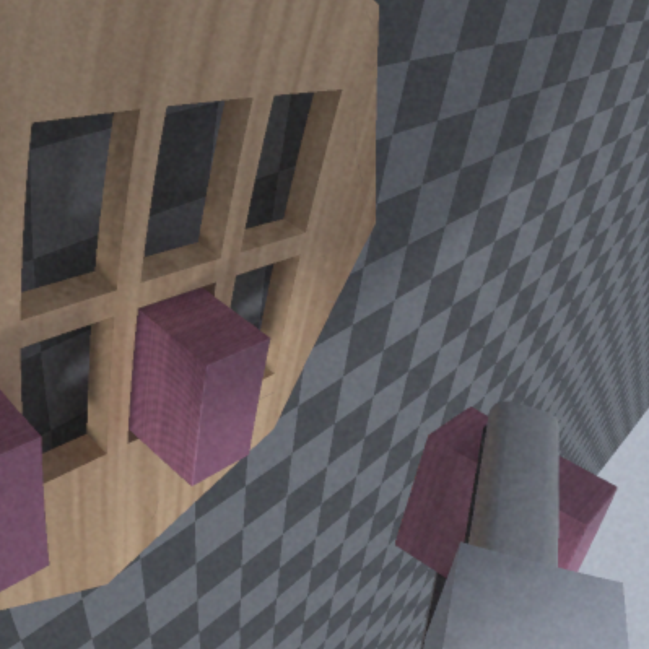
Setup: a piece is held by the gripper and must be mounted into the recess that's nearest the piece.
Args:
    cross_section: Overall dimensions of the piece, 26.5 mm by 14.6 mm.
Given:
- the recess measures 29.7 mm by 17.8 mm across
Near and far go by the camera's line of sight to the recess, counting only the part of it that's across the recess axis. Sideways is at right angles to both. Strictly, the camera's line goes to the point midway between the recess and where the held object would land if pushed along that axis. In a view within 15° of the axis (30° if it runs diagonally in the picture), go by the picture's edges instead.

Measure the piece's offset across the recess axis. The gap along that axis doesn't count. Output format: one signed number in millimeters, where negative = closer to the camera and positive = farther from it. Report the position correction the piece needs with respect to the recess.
-7.9
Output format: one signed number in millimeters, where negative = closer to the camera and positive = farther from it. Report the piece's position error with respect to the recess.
7.9
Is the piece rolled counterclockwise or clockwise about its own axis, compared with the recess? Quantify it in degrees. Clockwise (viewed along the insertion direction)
Clockwise, 3°
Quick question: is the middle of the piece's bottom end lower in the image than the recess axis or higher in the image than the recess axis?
Lower
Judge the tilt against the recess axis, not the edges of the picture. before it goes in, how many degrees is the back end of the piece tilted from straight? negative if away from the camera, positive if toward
+2°
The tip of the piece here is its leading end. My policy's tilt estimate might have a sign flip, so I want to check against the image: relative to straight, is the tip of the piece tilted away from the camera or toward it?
The tip is tilted away from the camera.
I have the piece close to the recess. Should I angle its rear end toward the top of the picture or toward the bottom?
Bottom
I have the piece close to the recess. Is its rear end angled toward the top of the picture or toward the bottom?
Top
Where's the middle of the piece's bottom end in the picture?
[431, 476]
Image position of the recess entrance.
[256, 329]
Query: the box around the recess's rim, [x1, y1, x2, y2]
[214, 254, 300, 402]
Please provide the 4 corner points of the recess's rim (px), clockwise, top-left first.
[235, 275], [300, 254], [274, 373], [214, 402]
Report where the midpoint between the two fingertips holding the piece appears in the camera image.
[494, 496]
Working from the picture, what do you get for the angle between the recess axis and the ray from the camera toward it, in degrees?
58°
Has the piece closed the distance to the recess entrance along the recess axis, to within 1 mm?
No
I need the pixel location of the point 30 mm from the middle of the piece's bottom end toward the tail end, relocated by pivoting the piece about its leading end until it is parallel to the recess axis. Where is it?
[569, 563]
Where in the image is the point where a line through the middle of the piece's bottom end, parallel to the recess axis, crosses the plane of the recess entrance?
[261, 357]
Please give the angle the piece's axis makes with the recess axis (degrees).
3°
